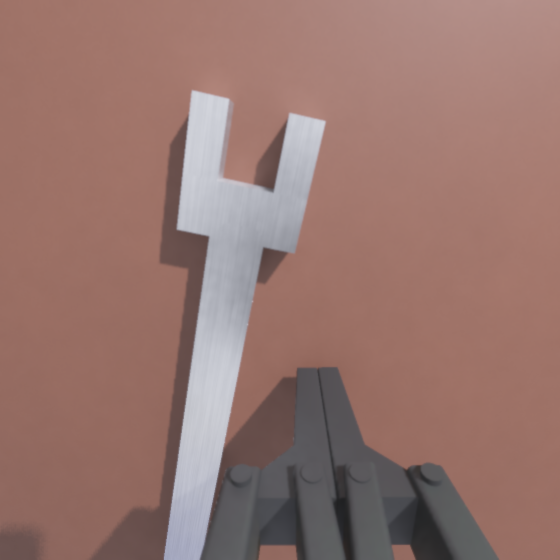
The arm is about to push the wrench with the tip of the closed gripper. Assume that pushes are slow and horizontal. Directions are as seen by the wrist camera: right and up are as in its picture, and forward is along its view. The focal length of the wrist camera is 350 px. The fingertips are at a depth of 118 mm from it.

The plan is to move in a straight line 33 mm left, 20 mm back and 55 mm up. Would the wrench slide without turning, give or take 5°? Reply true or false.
false
